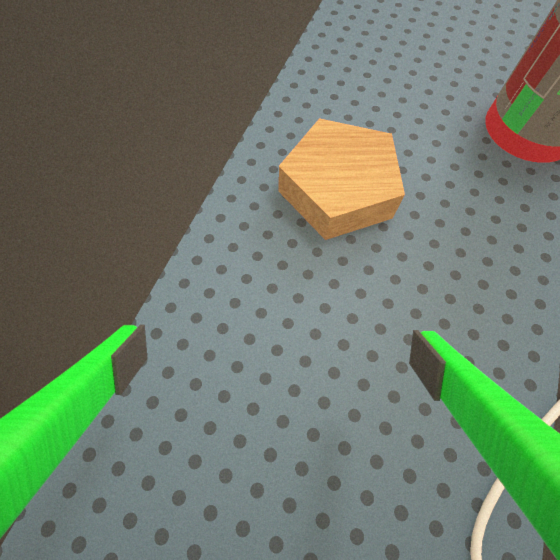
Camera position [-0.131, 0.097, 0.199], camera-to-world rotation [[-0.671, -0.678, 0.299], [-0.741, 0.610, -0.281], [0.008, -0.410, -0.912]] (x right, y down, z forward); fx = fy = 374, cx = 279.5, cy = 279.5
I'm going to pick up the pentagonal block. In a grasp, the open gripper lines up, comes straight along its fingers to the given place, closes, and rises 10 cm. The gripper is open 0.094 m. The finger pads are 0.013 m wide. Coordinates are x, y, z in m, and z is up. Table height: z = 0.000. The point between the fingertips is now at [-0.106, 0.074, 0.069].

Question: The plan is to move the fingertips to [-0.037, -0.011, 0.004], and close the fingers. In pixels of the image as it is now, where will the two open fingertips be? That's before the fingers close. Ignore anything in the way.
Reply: [230, 200] and [379, 202]

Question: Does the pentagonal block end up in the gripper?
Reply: No

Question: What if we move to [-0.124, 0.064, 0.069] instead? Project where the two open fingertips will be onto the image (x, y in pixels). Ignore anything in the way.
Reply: [200, 359] and [469, 364]

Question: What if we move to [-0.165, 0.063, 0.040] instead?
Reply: [280, 452] and [522, 457]

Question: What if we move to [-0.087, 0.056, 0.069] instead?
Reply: [157, 273] and [401, 278]

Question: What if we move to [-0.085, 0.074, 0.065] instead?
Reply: [117, 303] and [364, 307]

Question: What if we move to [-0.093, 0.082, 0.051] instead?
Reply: [124, 341] and [356, 345]

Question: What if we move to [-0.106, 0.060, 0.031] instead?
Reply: [198, 342] and [404, 346]

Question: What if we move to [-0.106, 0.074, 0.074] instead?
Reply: [141, 337] and [415, 342]
